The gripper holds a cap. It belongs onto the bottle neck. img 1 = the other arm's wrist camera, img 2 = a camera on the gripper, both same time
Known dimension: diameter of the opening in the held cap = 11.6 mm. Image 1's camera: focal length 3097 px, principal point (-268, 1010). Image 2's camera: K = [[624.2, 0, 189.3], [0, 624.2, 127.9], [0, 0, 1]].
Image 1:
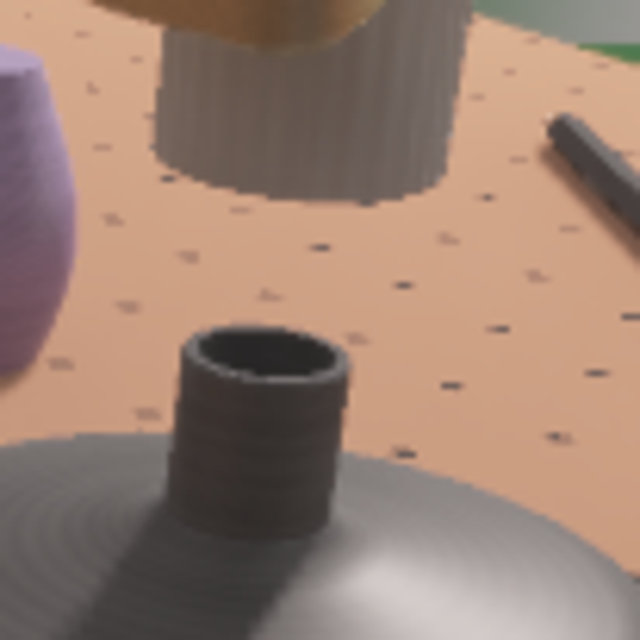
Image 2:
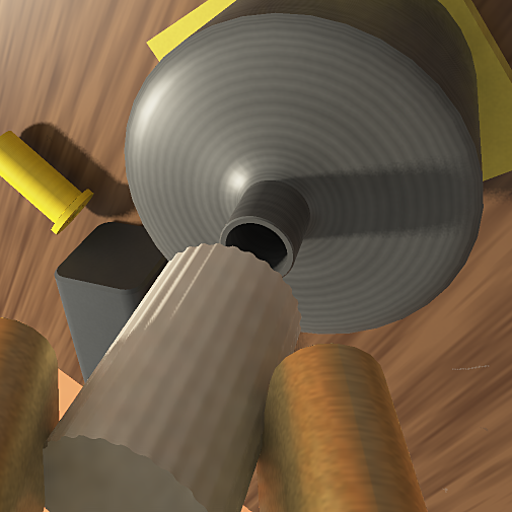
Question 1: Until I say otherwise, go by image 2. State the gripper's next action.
It's lined up and straight, so push it straight on.
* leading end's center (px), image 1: (297, 158)
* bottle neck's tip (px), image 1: (267, 352)
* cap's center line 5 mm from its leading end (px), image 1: (309, 71)
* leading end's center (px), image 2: (228, 306)
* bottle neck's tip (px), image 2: (256, 250)
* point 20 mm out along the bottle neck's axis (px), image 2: (203, 359)
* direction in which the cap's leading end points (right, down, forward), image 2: [0.37, -0.40, 0.84]
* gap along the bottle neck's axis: 0.012 m
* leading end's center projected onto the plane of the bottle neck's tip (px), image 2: (256, 248)
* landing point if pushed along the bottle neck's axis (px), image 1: (271, 353)
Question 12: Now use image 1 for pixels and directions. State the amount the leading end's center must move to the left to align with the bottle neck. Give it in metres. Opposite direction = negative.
0.000
